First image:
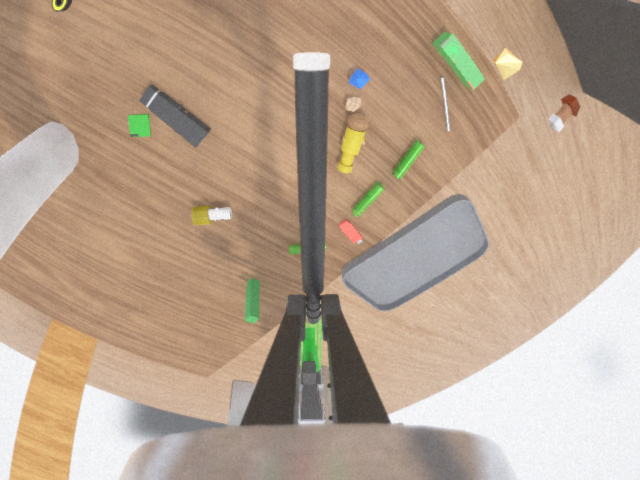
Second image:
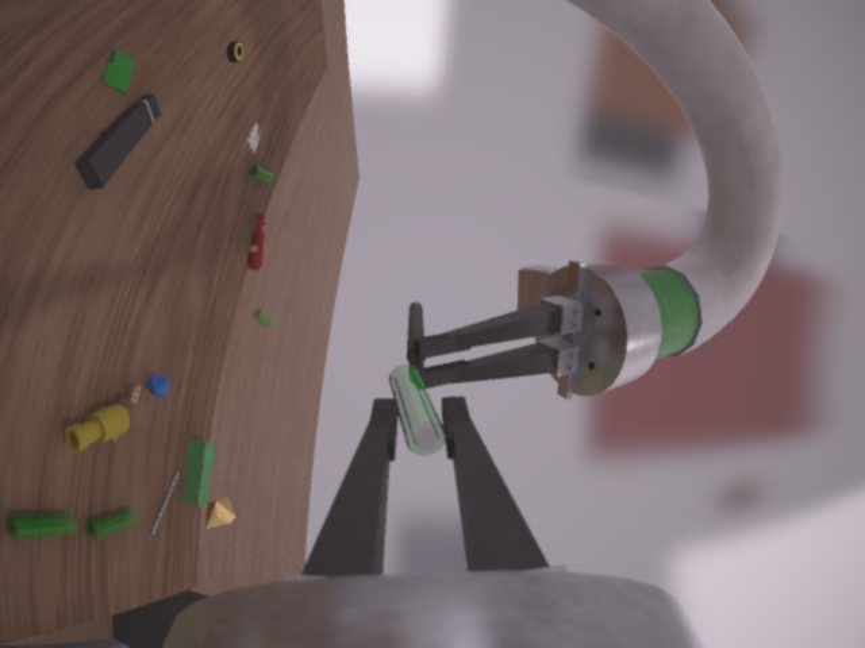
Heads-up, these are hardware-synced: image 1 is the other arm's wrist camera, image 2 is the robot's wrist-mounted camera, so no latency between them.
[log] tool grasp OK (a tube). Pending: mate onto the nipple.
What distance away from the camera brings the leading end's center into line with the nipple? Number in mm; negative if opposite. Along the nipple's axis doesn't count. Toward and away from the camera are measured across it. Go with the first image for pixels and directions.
-6
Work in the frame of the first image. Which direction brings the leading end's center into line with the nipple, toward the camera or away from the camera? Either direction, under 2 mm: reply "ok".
toward
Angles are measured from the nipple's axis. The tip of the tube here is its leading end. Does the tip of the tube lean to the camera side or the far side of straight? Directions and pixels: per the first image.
It leans to the far side, by 10°.
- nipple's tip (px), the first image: (313, 319)
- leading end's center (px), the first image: (310, 314)
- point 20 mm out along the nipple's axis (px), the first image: (313, 337)
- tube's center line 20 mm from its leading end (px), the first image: (310, 337)
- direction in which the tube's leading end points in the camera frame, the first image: [0.01, -0.86, -0.51]
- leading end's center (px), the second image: (403, 378)
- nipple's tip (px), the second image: (416, 378)
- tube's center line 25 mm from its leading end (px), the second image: (413, 403)
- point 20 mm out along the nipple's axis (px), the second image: (416, 398)
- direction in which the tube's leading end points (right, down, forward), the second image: [-0.21, -0.27, 0.94]
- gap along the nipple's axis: 3 mm
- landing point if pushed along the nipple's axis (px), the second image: (404, 375)
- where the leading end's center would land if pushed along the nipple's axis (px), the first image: (310, 311)
